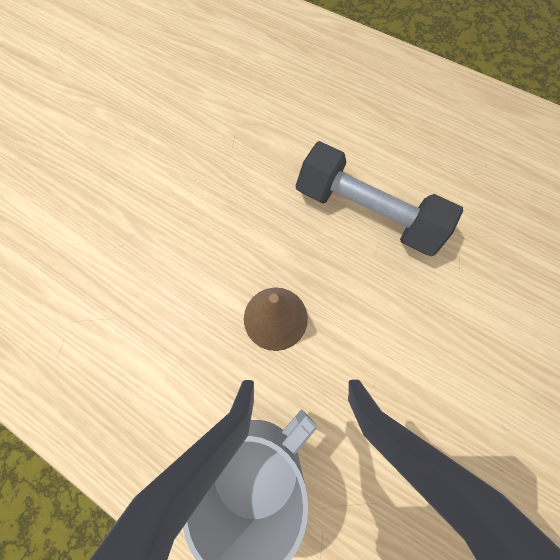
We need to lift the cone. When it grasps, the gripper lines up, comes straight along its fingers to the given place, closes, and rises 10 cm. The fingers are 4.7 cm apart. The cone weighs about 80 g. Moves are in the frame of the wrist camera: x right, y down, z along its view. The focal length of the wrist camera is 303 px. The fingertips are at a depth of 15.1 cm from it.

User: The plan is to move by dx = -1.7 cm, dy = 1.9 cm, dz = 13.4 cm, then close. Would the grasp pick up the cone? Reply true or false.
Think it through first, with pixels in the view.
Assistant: Open fingertips: (247, 359) and (297, 359)
Their height above the table: 4.1 cm
Way in: clear.
Between the pads: nothing. They close 2.9 cm to the side of it.
Answer: false
